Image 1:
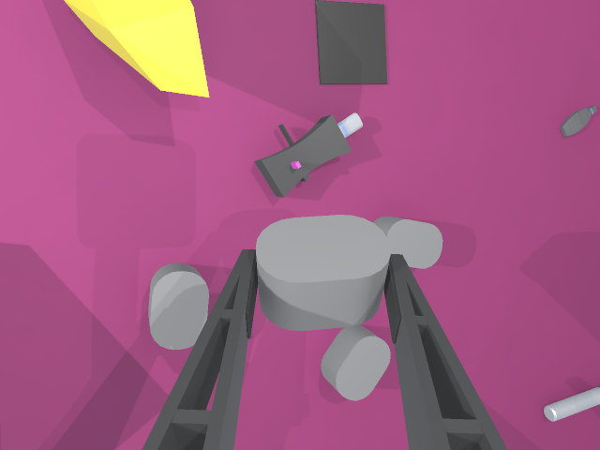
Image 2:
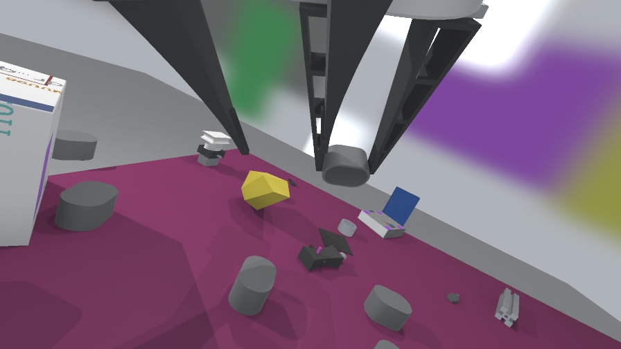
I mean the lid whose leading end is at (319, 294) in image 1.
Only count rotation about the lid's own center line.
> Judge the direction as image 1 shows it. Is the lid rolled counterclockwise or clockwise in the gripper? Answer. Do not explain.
Counterclockwise
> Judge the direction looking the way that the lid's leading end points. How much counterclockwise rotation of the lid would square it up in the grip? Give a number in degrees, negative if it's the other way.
-8.2
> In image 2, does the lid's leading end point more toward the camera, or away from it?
Toward
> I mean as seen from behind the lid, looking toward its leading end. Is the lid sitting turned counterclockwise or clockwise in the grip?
Counterclockwise
